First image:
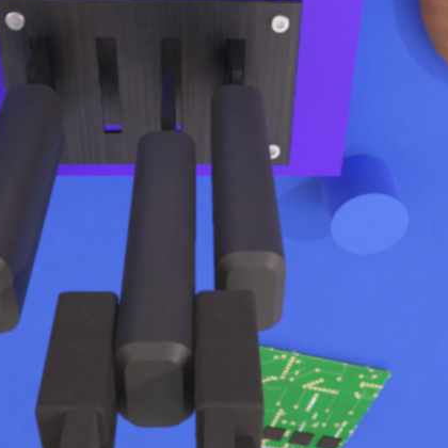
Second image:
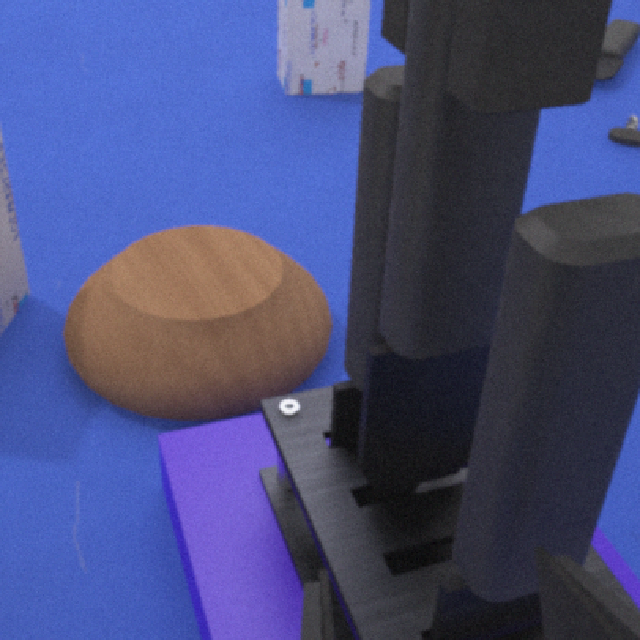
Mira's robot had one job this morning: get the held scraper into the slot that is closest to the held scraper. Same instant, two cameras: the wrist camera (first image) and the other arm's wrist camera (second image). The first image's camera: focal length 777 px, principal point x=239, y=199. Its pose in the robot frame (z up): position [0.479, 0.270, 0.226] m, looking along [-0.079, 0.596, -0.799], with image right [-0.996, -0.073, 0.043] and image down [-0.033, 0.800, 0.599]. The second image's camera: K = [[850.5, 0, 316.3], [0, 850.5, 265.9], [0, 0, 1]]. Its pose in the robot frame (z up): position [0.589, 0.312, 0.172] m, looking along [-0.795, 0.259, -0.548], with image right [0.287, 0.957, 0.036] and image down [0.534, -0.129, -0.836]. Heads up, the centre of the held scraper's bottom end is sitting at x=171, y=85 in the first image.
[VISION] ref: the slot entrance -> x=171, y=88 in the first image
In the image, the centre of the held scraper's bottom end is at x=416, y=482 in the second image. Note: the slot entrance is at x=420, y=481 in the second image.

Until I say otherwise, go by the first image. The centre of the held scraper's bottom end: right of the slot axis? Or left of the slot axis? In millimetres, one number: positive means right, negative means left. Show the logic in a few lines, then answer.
Tip at x=171, y=85, slot at x=171, y=88
Gap along the axis ≈ 0.2 mm
Pushed straight in, it lands at x=171, y=85
Its miss has a component of 0.2 px left
Scale that way ≈ 3.8 px/mm
Offset = 0.2 / 3.8 = 0.1 mm
So: -0.1
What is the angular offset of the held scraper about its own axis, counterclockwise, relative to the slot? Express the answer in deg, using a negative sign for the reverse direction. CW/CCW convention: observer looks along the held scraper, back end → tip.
0
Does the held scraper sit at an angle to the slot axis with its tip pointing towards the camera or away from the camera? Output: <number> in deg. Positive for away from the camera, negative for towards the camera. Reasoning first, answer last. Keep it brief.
If it were straight, the held scraper would be seen about 29° from end-on
It's seen about 29° from end-on
Its back end leans 29 - 29 = 0°
So: 0
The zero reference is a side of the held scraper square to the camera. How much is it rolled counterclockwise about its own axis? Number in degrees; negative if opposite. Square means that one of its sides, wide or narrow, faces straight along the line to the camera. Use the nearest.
+4
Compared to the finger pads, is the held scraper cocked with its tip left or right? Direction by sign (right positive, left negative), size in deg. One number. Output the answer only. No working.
0
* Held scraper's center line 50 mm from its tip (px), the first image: x=165, y=199
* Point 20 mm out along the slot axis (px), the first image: x=169, y=128
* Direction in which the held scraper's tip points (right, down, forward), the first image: [-0.04, -0.60, 0.80]
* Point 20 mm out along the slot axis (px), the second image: x=430, y=408
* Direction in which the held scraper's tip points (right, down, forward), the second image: [-0.04, 0.84, 0.55]
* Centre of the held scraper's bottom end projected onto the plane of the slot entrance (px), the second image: x=416, y=482
